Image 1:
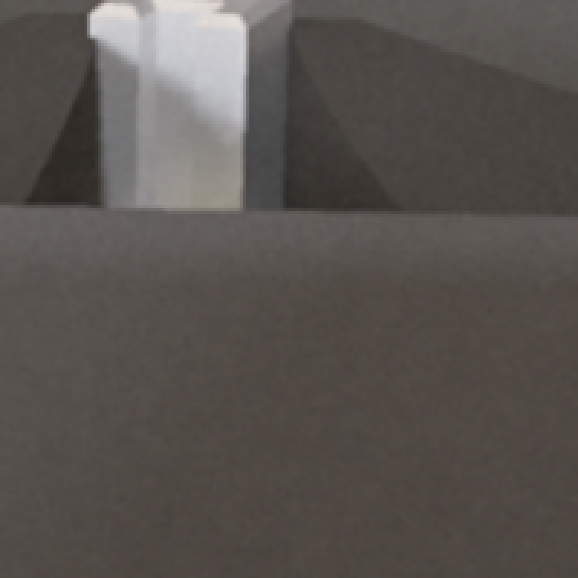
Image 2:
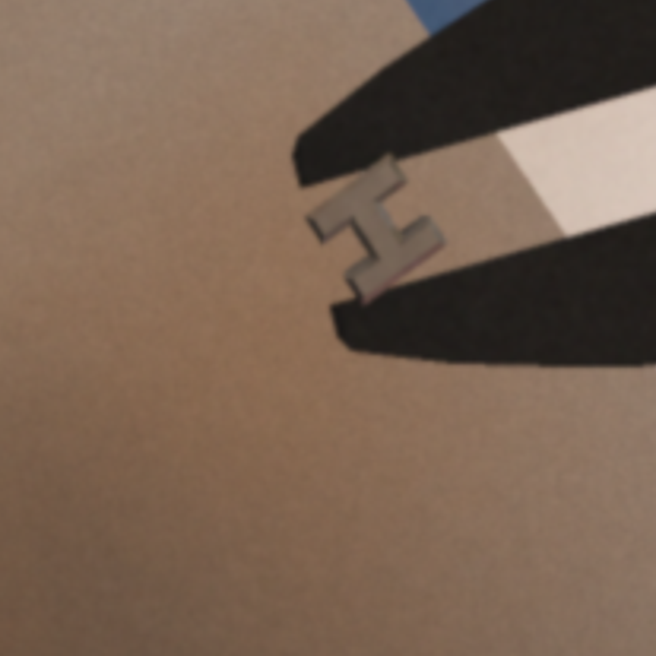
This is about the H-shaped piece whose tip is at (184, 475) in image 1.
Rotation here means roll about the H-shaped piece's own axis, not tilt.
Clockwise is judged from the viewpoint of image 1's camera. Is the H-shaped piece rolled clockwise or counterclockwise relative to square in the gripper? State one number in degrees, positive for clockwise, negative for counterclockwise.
20

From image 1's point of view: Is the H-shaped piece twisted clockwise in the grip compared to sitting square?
yes
